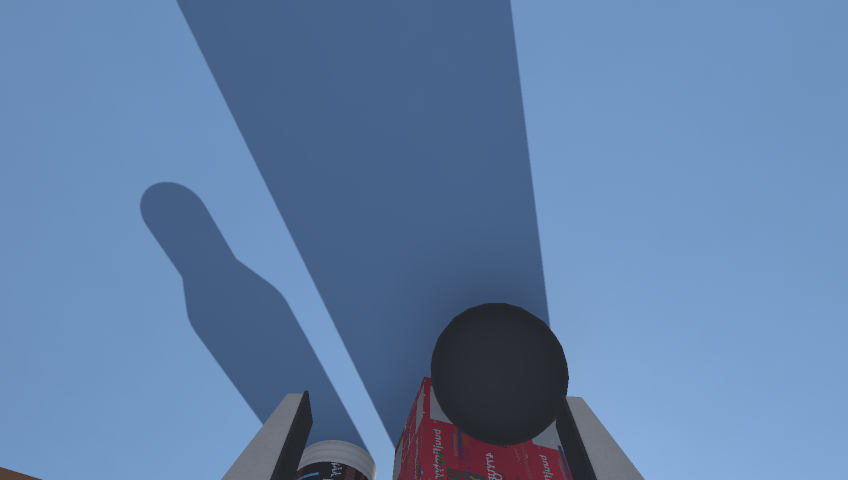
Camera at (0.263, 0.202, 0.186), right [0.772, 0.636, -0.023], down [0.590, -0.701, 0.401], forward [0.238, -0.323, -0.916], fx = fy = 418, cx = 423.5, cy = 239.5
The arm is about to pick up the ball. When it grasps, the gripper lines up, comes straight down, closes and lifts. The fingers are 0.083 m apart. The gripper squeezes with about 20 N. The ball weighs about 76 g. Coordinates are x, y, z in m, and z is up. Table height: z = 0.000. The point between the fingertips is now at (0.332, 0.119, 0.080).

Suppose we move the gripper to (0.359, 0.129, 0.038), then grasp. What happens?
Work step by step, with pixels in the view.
Open fingertips: (400, 352) and (591, 354)
Their height above the table: 0.038 m
Way in: clear.
The fingers overlap it by 0.023 m from their tips.
Width at the pads: 0.055 m
Once gripped, the pads press on it about 20° from head-on.
Weight: about 76 g
Center of mass: (497, 370), 0.016 m horizontally from the middle of where it's gripped
The pads can hold that.
Answer: It's held firmly, and lifts cleanly.

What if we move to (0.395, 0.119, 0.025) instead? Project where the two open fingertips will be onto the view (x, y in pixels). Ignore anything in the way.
(447, 383) and (616, 385)

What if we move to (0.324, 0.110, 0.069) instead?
(286, 387) and (515, 389)

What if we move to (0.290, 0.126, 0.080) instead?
(207, 326) and (476, 328)

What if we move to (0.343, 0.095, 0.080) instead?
(298, 458) and (528, 462)

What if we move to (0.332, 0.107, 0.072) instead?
(298, 409) and (525, 412)
